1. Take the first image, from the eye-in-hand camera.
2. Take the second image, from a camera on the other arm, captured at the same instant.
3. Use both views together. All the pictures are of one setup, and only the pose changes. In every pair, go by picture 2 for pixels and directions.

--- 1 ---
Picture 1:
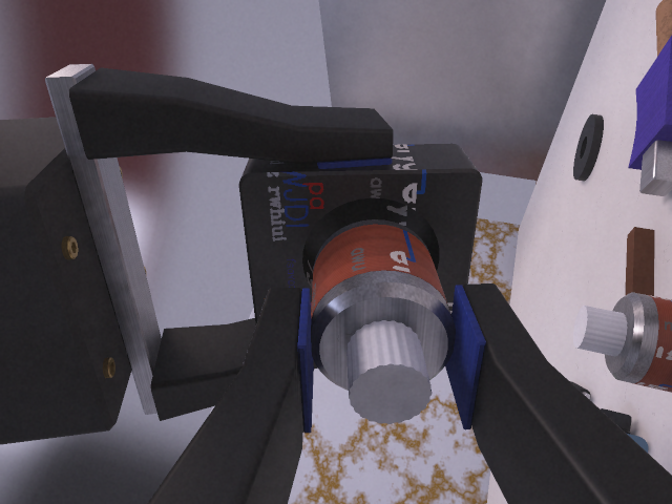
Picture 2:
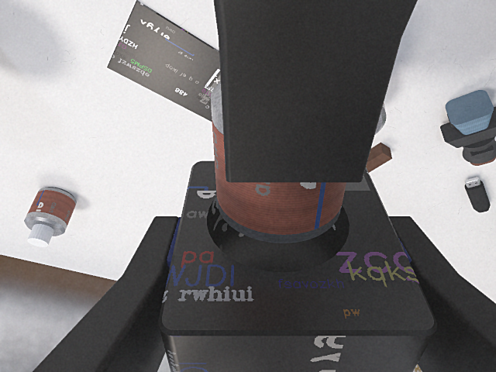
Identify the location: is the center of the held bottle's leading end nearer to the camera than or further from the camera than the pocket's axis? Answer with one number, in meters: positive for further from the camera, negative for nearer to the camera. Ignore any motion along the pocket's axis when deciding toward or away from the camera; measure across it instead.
0.0000

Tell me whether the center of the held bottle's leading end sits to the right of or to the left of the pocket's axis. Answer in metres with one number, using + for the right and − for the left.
0.0000

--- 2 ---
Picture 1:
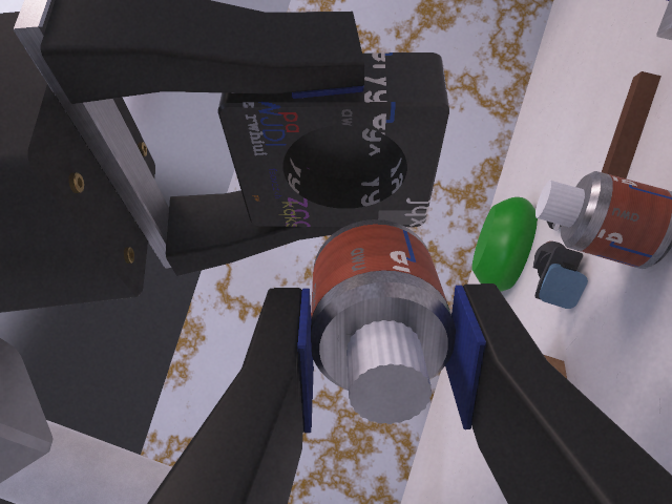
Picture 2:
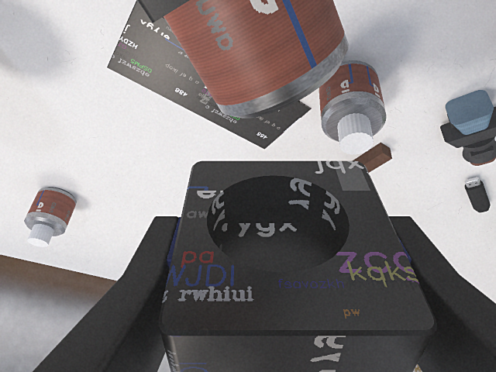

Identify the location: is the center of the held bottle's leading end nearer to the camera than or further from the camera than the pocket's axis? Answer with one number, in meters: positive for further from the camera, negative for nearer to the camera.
0.0073

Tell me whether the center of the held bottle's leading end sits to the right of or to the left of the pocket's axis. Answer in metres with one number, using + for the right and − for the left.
-0.0004
